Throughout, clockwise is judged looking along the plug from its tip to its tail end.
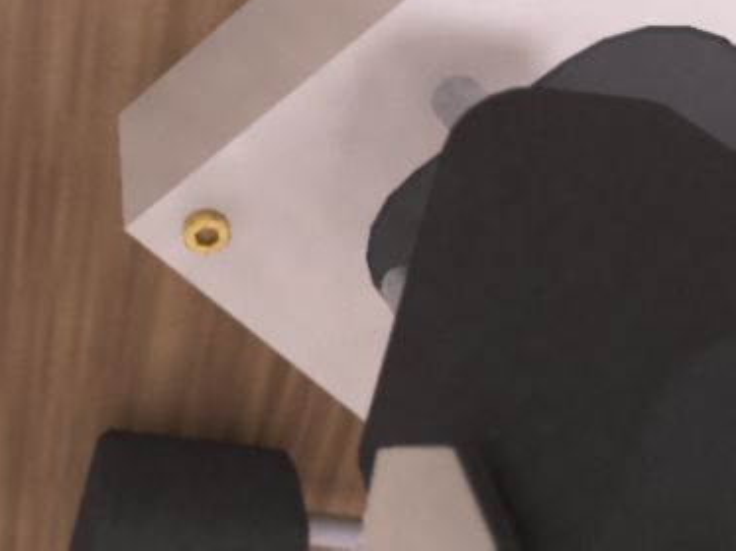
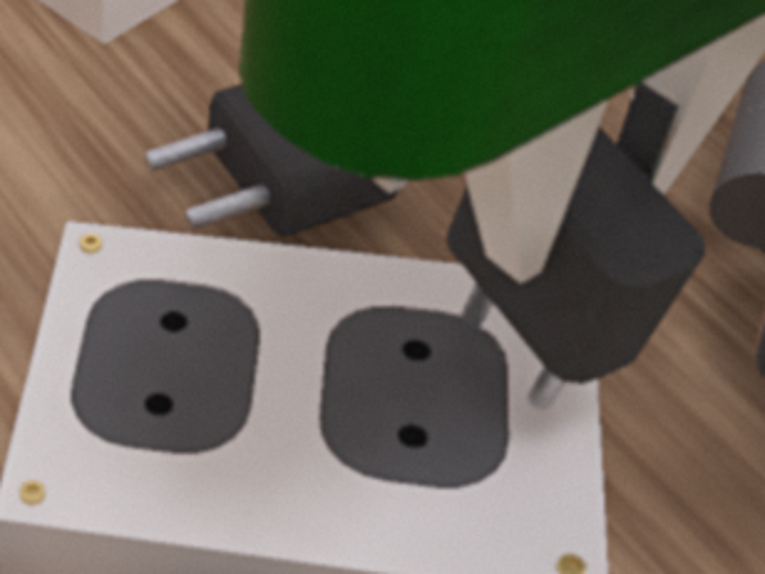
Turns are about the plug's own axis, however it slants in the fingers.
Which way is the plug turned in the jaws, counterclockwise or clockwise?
Counterclockwise

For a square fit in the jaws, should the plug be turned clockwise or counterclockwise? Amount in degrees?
Clockwise, 7°
